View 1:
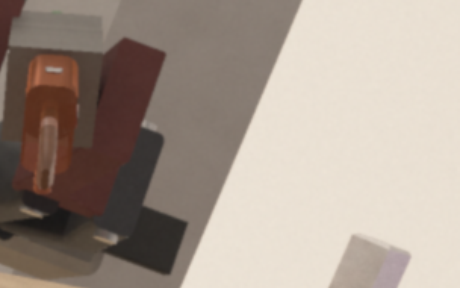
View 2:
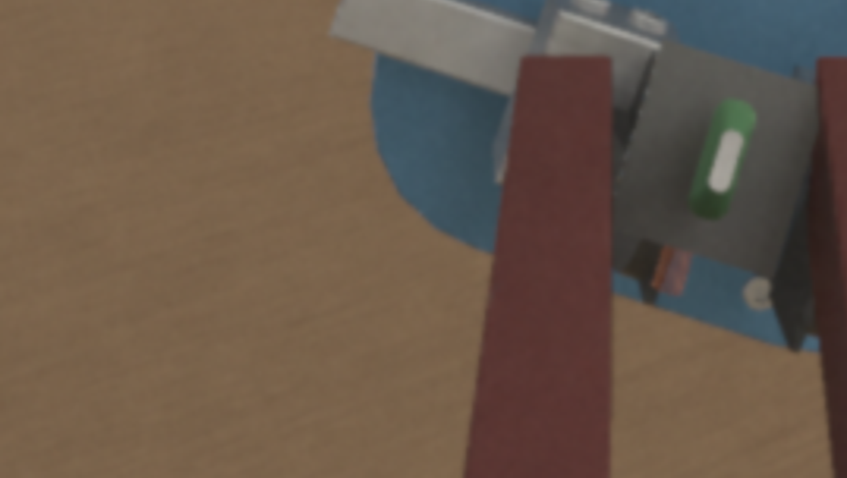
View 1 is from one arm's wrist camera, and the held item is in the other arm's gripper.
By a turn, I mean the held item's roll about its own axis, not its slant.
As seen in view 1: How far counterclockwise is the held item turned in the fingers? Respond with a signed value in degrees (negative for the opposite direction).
17
